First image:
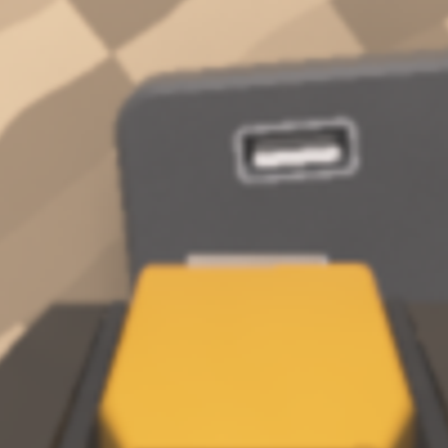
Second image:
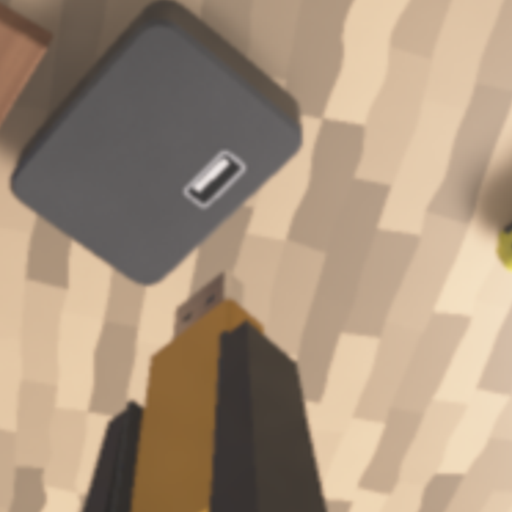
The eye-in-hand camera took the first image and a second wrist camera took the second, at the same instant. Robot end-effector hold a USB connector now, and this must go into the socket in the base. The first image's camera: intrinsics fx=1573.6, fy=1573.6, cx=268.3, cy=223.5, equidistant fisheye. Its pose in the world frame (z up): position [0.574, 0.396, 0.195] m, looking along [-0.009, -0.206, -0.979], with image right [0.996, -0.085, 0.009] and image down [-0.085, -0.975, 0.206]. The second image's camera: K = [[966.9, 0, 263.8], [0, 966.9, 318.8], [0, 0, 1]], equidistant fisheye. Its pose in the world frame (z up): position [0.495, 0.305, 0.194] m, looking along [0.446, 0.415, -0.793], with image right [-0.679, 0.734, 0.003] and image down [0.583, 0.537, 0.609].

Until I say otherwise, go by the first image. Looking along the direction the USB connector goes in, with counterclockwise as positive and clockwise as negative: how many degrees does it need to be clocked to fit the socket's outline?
5°
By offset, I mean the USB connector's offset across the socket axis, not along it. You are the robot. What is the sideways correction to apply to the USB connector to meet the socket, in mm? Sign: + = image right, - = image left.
+4.7 mm
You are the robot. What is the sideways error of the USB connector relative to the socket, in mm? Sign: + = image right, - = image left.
-4.7 mm
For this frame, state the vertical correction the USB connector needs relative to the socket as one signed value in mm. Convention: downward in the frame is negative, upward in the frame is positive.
+3.2 mm
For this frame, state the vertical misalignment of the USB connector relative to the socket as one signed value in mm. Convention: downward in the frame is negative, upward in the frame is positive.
-3.2 mm
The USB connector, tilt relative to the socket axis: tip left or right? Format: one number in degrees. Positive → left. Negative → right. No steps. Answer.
0
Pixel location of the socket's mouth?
(296, 150)
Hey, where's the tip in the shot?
(256, 280)
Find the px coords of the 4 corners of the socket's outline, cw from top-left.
(240, 133), (349, 124), (352, 168), (244, 177)
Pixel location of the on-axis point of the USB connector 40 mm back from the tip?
(256, 432)
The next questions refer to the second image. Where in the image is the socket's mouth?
(214, 179)
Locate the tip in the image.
(209, 296)
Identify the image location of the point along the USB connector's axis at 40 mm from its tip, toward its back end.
(198, 471)
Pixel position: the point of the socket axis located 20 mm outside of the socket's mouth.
(210, 229)
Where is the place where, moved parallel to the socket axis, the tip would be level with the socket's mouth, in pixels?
(220, 156)
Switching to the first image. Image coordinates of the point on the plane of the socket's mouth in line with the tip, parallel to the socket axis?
(255, 178)
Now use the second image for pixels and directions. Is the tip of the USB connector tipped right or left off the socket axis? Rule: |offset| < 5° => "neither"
neither
